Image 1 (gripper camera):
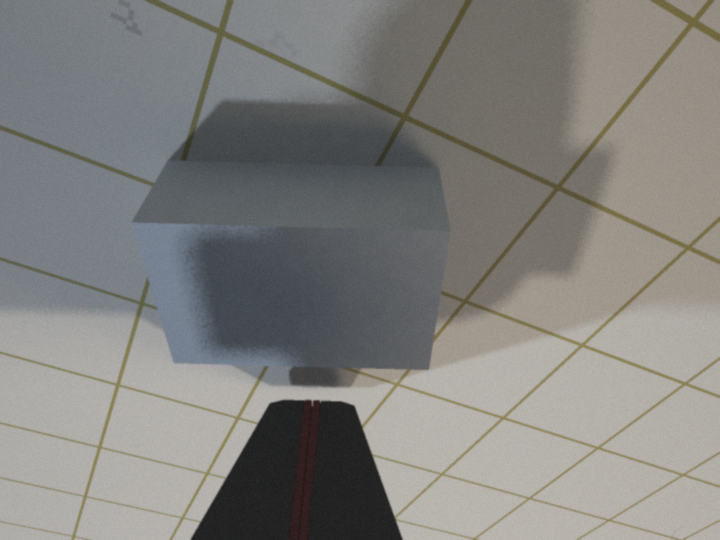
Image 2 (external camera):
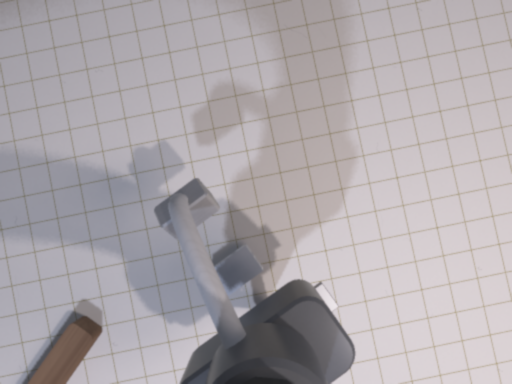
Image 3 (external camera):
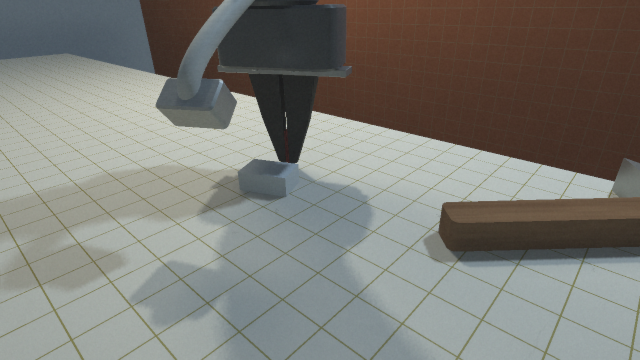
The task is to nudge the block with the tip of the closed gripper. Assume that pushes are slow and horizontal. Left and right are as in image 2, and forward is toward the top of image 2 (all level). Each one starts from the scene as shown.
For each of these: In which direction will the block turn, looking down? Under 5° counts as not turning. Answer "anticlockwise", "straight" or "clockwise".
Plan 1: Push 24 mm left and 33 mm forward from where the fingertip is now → straight
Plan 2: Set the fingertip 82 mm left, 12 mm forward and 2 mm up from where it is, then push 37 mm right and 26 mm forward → clockwise
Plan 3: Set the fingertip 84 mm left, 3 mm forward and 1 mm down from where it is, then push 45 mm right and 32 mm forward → clockwise
